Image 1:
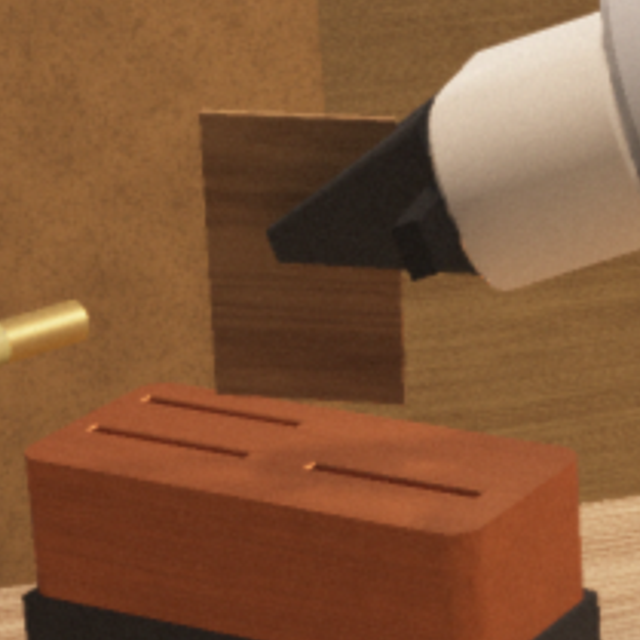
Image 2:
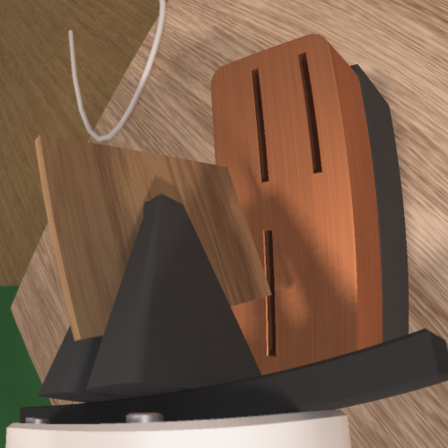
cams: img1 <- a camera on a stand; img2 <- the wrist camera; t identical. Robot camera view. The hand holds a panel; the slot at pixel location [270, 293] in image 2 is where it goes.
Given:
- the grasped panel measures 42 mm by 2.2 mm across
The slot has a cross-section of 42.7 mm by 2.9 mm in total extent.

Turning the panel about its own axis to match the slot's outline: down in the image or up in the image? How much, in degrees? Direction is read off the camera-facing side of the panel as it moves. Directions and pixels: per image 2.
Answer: Down, 18°
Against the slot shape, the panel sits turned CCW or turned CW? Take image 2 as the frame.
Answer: CCW
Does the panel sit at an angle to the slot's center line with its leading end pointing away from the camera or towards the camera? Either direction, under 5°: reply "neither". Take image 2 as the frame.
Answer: neither
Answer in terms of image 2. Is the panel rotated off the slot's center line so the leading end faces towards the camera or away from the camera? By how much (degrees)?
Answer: Towards, 1°
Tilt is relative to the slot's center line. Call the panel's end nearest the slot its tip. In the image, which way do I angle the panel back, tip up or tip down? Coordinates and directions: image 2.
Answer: Tip down
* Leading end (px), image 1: [311, 398]
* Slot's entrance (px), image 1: [393, 480]
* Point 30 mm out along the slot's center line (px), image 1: [384, 347]
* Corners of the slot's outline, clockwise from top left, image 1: [306, 467], [314, 463], [482, 492], [475, 497]
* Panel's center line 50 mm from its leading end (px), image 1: [300, 179]
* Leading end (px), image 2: [246, 229]
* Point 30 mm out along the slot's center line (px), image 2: [216, 304]
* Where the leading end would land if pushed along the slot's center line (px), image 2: [270, 231]
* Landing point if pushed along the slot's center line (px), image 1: [315, 463]
